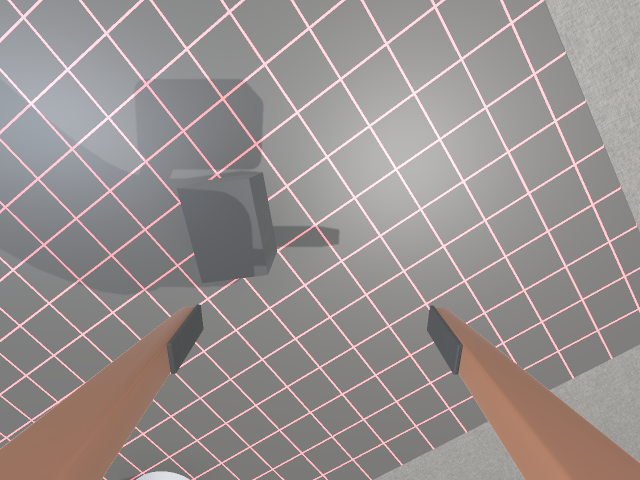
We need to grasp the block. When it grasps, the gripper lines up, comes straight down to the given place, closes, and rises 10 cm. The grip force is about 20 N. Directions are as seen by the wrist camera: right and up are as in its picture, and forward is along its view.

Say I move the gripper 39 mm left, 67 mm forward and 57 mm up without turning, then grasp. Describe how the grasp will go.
It's held firmly, and lifts cleanly.

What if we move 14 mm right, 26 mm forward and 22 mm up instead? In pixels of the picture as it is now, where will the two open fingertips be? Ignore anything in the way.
[260, 246] and [439, 247]

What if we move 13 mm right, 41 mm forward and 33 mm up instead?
[264, 222] and [424, 223]
